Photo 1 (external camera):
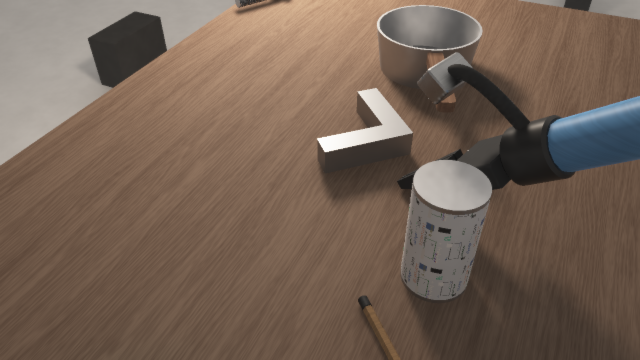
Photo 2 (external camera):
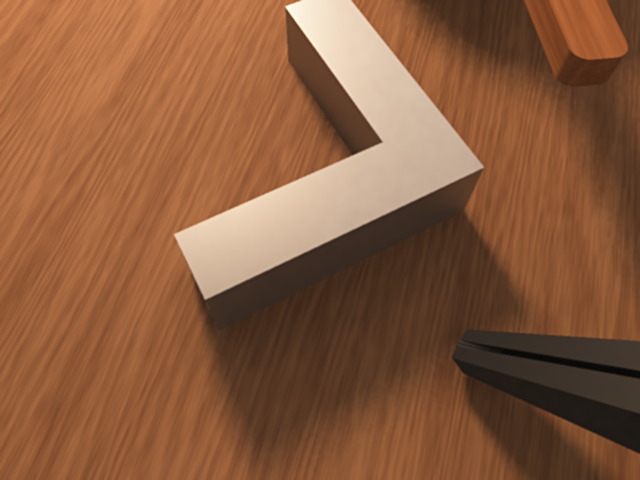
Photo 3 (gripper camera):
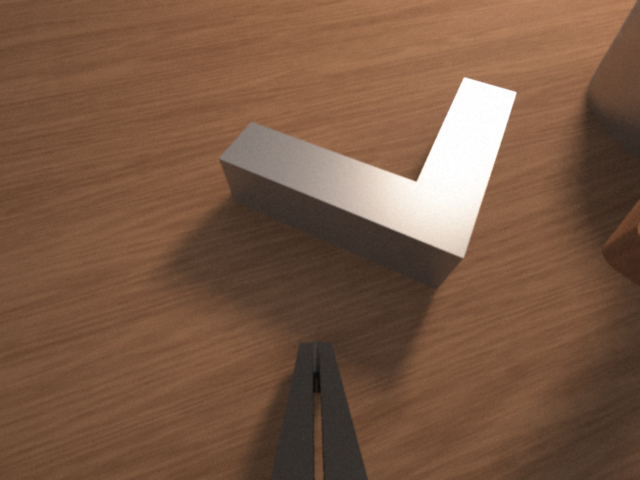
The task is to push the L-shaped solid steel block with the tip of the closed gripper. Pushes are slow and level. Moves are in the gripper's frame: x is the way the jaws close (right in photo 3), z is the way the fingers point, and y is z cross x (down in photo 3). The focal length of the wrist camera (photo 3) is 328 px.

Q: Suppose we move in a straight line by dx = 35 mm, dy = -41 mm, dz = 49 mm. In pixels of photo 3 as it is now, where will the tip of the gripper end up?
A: (379, 221)

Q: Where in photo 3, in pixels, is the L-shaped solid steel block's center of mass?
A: (393, 182)

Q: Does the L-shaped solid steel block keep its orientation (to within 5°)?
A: Yes.

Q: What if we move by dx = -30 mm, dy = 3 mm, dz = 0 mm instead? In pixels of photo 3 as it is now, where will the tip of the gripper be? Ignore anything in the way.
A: (244, 359)
